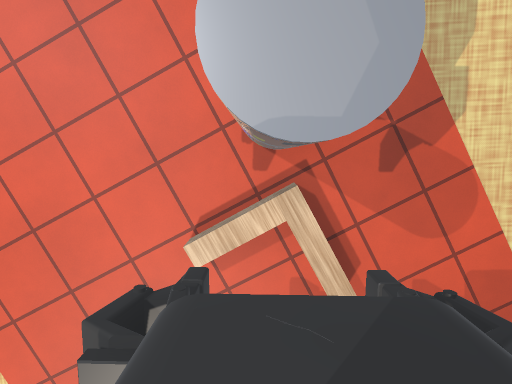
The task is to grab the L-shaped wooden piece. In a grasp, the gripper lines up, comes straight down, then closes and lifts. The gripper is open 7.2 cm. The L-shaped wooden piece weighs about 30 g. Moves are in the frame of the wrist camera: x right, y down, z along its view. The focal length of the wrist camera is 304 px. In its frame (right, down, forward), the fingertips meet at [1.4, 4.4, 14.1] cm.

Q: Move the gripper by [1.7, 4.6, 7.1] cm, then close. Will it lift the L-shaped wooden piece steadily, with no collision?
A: No

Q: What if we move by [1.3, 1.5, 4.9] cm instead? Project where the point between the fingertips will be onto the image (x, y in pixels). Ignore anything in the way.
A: [300, 287]

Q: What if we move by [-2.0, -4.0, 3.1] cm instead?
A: [245, 199]
